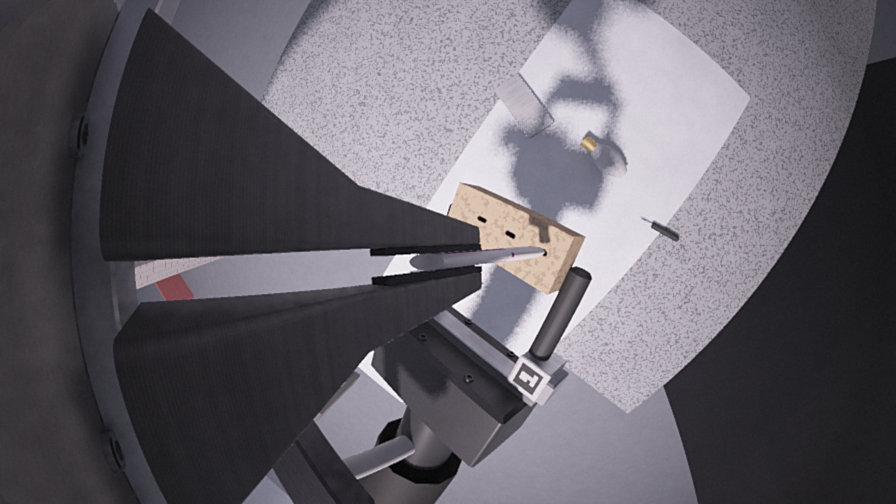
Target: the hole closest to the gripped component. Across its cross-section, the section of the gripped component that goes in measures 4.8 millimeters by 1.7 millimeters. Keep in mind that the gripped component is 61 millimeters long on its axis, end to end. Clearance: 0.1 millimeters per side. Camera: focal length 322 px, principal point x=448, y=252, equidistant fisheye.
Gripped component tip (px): x=540, y=251
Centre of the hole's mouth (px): x=541, y=251
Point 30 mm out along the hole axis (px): x=502, y=255
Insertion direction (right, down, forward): [0.66, -0.04, 0.75]
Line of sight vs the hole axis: 25°
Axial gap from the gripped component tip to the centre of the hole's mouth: 5 mm
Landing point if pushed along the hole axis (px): x=545, y=250

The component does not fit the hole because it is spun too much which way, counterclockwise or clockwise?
counterclockwise

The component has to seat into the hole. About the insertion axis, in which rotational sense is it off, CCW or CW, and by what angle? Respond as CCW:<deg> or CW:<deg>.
CCW:28

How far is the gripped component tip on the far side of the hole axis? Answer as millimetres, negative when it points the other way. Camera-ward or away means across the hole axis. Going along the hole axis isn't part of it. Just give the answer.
-2

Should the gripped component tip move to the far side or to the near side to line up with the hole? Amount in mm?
Far side, 2 mm

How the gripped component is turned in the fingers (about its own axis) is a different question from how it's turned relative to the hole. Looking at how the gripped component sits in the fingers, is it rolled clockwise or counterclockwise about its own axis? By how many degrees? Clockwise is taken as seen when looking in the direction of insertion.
0°
